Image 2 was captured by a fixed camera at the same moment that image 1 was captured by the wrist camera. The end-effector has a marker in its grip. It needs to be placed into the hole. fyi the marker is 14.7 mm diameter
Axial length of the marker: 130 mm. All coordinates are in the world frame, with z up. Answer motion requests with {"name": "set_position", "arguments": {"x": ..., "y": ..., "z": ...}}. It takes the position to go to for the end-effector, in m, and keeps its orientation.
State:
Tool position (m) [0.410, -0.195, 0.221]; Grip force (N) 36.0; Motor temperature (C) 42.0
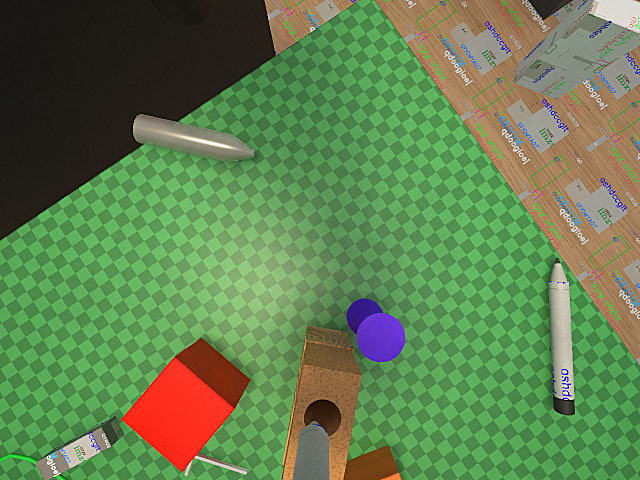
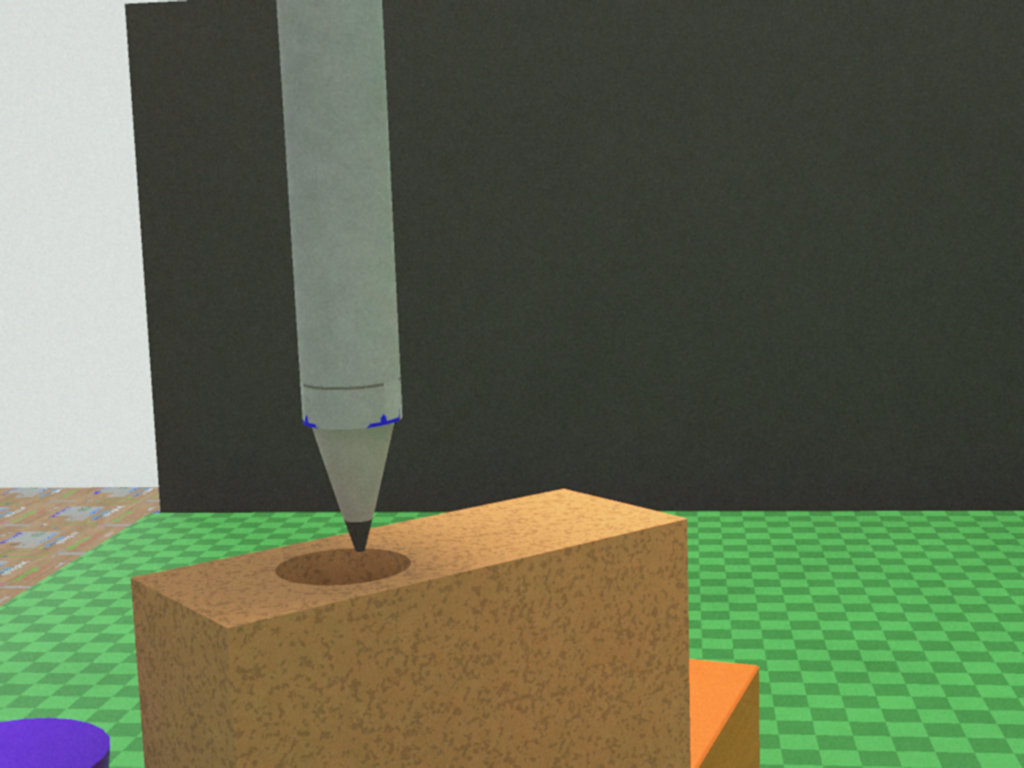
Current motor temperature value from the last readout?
42.0 C
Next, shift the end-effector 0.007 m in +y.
{"name": "set_position", "arguments": {"x": 0.410, "y": -0.188, "z": 0.221}}
